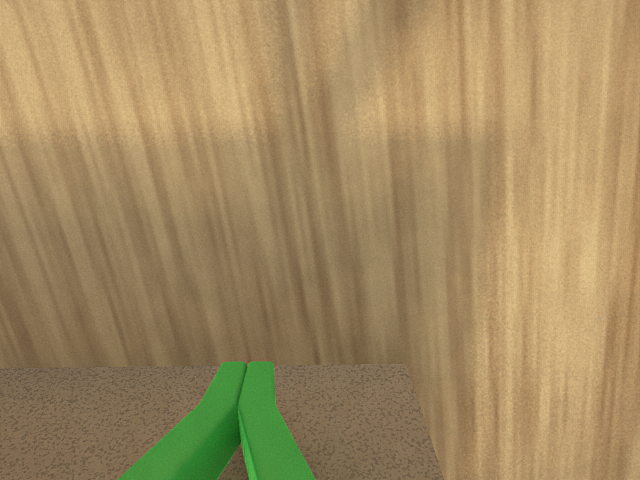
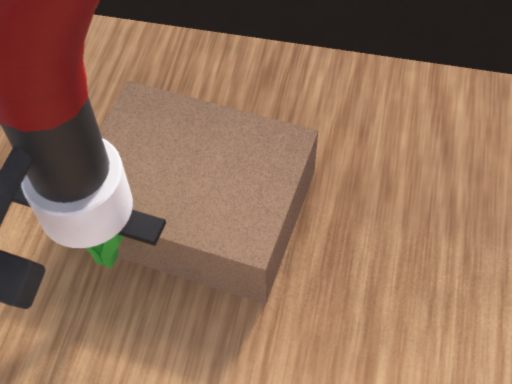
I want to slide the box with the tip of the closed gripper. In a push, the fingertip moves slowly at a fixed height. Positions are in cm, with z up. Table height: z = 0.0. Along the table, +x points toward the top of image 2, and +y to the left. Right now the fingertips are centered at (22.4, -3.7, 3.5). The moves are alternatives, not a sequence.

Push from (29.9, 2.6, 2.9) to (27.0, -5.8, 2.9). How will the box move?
It slides, and turns counterclockwise by about 15° (seen from above).

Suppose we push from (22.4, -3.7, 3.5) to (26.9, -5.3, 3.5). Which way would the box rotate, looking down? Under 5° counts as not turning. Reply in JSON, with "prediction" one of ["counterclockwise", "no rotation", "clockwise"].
{"prediction": "clockwise"}

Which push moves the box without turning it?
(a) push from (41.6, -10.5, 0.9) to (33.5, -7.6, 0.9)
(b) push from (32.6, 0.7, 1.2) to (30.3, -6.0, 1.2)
(b)

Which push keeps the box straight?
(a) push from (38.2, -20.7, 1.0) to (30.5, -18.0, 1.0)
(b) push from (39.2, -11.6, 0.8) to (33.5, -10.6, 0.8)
(b)
